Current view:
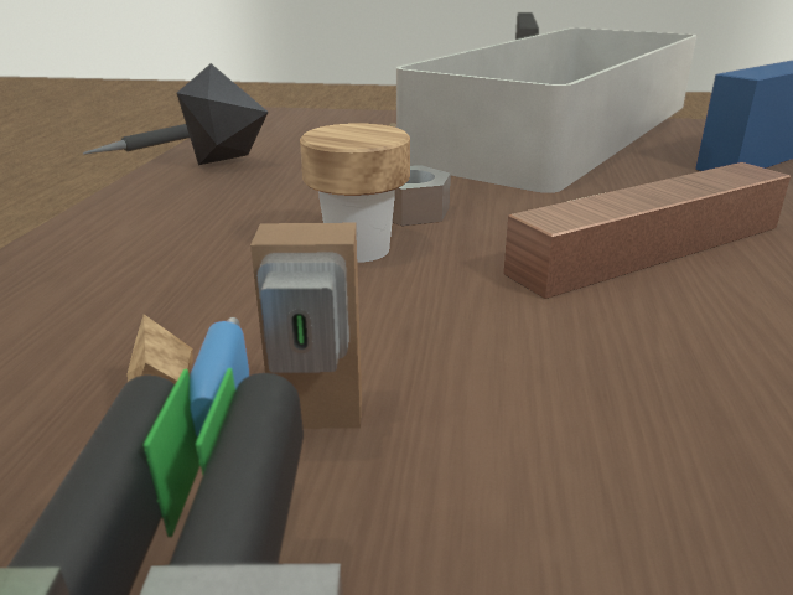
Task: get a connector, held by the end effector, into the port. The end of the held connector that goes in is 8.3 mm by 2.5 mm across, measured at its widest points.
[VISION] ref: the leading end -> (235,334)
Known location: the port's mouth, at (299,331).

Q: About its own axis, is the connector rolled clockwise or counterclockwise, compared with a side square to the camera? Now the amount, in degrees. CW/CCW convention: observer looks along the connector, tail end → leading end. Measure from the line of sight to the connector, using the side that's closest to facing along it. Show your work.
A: Across its leading end, its midline runs from (229,334) to (241,333)
Square to the camera, that would run from (229,332) to (241,336)
So it's rolled about 23° counterclockwise
Answer: counterclockwise, 23°

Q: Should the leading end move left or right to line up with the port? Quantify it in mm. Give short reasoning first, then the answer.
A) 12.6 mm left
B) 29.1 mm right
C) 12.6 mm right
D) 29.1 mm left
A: Leading end at (235,334), port at (299,331)
Gap along the axis ≈ 1.1 mm
Pushed straight in, it lands at (236,331)
Its miss has a component of 60.8 px left
Scale that way ≈ 4.84 px/mm
Offset = 60.8 / 4.84 = 12.6 mm
Answer: C

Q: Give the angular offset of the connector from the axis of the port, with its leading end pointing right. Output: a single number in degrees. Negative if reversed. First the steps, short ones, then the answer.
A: Leading end at (235,334)
20 mm back along its center line: (216,390)
If it were straight, that would be at (213,390)
The difference has a component of 2.8 px right
At about 5.65 px/mm, that's 2.8 / 5.65 = 0.5 mm
Its tail end leans asin(0.5 / 20) = 1° that way, so its leading end points left
Answer: -1

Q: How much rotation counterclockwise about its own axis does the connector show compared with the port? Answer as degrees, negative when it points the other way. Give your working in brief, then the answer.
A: Across its leading end, its midline runs from (229,334) to (241,333)
Matched to the port, that would run from (229,334) to (241,334)
So it's rolled about 1° counterclockwise
Answer: 1

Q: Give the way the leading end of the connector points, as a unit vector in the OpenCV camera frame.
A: [-0.04, -0.46, 0.88]

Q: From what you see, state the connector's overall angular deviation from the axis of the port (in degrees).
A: 1°

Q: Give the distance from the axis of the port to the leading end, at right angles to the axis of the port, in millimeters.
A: 13.3 mm
